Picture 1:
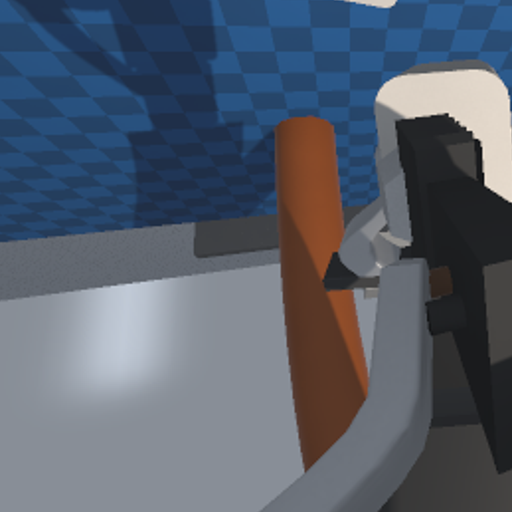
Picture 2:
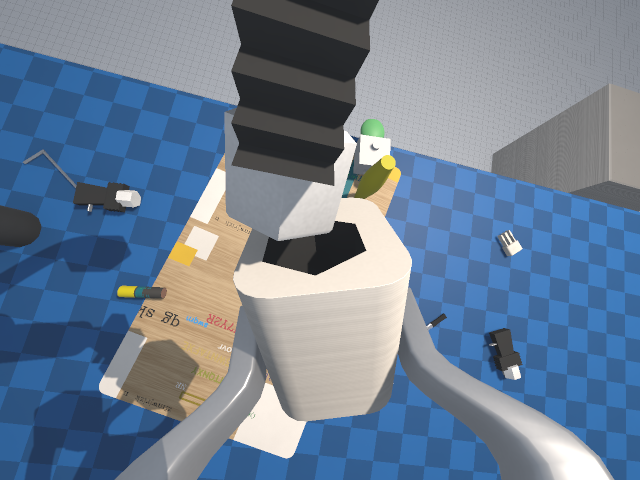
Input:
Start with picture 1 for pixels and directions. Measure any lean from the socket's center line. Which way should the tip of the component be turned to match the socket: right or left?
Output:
Right

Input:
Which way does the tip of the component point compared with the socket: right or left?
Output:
Left

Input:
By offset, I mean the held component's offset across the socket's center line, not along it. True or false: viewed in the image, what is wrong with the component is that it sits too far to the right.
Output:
False

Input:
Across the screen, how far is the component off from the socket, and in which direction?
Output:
5.2 mm to the left

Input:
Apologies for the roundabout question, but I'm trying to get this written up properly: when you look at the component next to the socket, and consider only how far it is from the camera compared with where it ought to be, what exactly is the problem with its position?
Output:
It's too far from the camera

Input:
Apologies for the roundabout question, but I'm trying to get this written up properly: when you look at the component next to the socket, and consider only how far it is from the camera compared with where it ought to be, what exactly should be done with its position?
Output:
Move it closer to the camera
